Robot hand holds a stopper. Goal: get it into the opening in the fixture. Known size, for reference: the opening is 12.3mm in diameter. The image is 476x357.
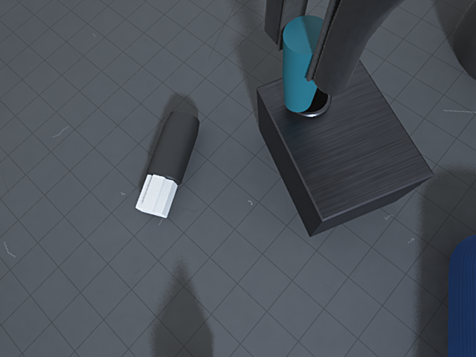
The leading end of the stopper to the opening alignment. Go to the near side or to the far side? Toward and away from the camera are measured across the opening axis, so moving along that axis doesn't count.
far side
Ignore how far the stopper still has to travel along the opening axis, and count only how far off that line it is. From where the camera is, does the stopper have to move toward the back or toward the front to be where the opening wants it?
back
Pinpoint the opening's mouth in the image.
(309, 96)
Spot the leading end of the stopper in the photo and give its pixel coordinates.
(297, 100)
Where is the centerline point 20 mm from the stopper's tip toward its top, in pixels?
(303, 61)
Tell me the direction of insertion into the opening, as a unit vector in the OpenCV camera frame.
[0.09, 0.31, 0.94]
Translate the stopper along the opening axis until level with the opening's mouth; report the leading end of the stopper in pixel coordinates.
(297, 101)
